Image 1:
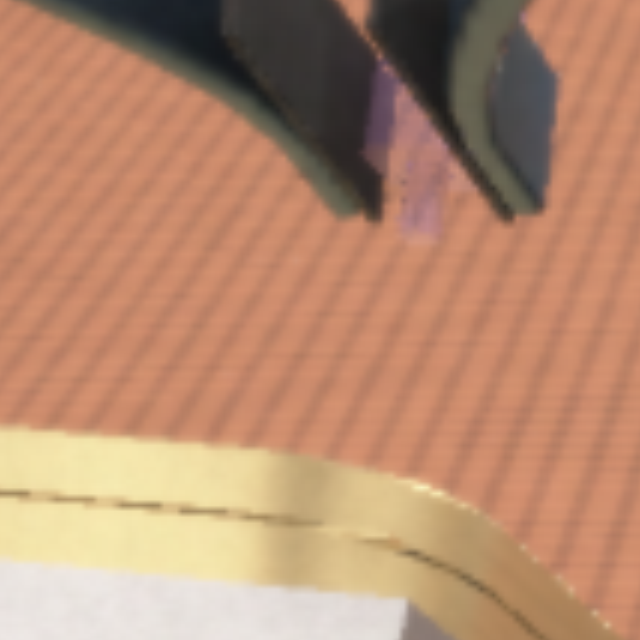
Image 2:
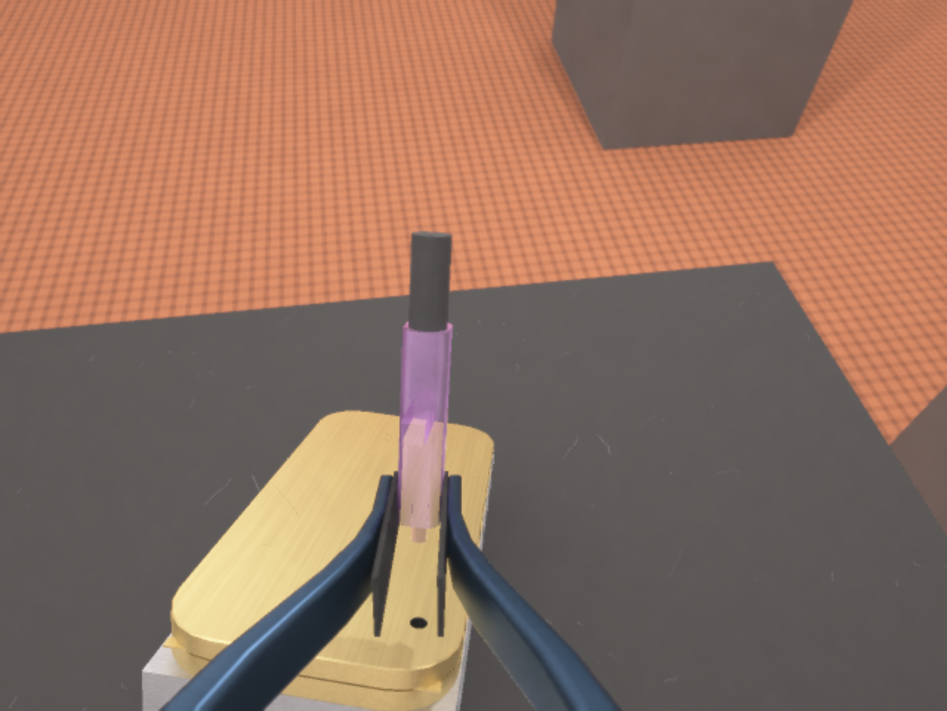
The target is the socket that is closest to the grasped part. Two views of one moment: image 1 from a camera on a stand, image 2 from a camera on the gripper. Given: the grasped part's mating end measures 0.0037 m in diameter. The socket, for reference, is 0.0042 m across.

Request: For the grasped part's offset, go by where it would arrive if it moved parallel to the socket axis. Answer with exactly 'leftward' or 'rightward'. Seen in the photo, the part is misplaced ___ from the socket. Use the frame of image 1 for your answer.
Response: leftward

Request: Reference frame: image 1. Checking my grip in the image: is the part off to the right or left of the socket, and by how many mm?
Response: Left, 2 mm
